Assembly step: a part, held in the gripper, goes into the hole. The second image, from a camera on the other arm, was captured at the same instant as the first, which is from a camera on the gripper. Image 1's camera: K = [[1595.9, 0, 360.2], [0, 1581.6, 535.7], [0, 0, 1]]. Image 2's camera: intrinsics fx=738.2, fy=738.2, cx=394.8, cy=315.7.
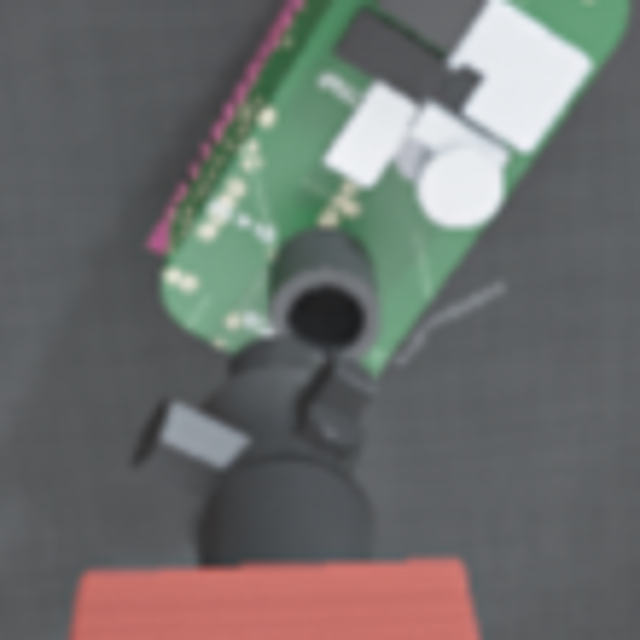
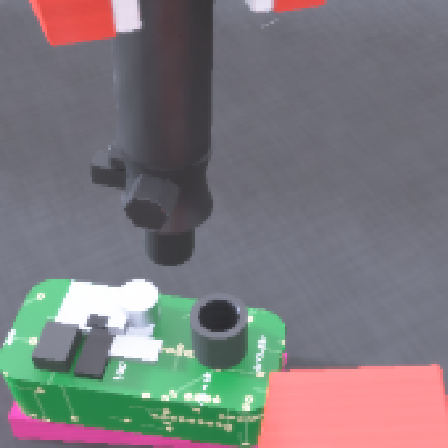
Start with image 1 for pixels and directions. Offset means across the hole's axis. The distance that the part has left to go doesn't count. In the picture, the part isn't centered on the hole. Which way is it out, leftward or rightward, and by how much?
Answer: Leftward, 4.5 mm
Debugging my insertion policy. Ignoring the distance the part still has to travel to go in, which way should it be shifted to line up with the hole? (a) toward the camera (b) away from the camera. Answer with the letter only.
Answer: b
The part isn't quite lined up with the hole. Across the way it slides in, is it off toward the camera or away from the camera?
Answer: toward
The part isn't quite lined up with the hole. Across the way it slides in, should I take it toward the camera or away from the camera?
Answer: away
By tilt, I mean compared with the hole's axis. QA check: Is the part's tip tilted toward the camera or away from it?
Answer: The tip is tilted 4° toward the camera.
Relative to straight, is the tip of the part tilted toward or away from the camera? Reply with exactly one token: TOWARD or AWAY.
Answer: TOWARD
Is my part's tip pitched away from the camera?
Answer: No.
